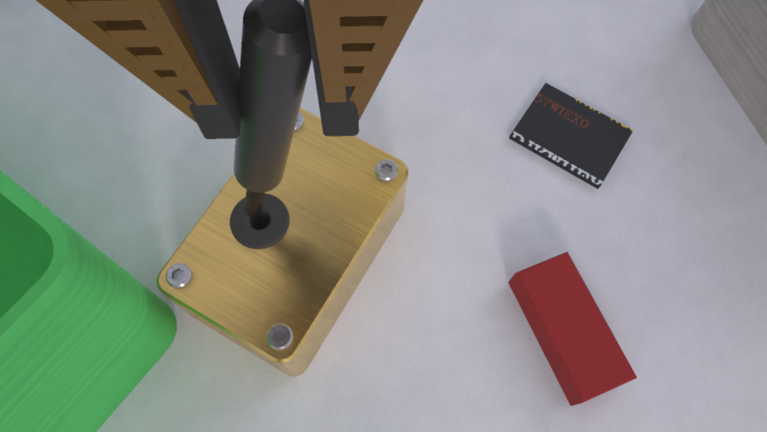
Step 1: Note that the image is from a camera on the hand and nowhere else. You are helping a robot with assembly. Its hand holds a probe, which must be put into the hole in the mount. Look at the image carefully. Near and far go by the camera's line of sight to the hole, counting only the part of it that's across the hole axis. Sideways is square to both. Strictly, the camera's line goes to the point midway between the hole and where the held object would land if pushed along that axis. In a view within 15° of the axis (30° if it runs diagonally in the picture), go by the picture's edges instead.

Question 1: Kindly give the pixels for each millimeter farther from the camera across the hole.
3.6

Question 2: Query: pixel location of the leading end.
(251, 217)

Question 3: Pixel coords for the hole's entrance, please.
(259, 219)

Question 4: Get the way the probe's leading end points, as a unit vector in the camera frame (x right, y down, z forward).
[-0.25, 0.34, 0.91]

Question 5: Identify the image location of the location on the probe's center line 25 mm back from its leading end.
(257, 177)

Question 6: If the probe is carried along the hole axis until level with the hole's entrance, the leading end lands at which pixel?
(252, 219)

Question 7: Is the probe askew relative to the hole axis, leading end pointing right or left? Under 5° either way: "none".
left

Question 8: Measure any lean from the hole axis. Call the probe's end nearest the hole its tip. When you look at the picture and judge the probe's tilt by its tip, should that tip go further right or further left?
The tip should go further right.

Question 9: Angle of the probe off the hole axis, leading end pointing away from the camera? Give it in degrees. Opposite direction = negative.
+7

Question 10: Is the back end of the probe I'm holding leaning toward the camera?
Yes.

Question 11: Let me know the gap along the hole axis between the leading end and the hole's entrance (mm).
1.3
